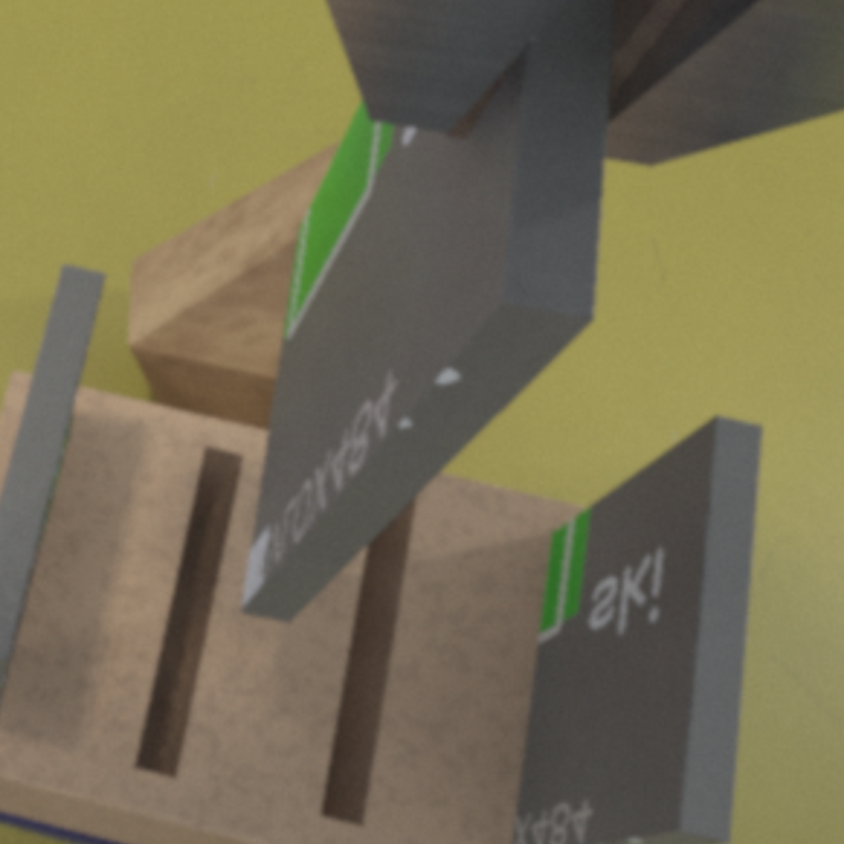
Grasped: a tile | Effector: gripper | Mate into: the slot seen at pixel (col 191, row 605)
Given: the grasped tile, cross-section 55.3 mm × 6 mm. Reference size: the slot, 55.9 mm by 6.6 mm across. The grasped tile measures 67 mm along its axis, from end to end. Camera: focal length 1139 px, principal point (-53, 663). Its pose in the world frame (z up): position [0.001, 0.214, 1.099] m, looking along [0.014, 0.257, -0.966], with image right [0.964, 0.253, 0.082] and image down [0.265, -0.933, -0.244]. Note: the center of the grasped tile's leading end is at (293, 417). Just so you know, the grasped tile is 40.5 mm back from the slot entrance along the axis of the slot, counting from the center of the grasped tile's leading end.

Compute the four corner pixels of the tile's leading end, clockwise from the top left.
(297, 230), (342, 238), (289, 623), (240, 614)
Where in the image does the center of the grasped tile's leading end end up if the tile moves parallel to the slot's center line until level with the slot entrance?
(218, 535)
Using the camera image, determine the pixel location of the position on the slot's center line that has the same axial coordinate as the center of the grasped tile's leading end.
(260, 504)
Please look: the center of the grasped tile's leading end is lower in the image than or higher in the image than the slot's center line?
Higher
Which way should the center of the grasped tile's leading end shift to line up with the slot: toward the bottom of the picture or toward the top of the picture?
Down
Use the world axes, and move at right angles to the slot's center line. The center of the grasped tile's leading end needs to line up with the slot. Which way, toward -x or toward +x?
-x
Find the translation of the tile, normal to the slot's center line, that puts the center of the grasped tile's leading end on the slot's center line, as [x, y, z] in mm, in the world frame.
[-1.9, -12.9, -0.1]
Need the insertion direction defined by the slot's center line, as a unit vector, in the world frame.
[0.08, 0.00, -1.00]
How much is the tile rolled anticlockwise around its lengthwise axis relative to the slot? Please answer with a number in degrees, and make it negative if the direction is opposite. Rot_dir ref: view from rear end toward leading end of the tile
3
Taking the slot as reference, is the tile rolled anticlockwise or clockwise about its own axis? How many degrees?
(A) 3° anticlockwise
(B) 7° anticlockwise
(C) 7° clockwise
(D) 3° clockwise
A
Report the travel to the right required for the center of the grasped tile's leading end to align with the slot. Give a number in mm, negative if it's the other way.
-5.1
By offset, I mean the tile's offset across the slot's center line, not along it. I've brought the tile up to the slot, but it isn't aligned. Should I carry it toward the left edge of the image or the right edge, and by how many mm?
The left edge, 5.1 mm
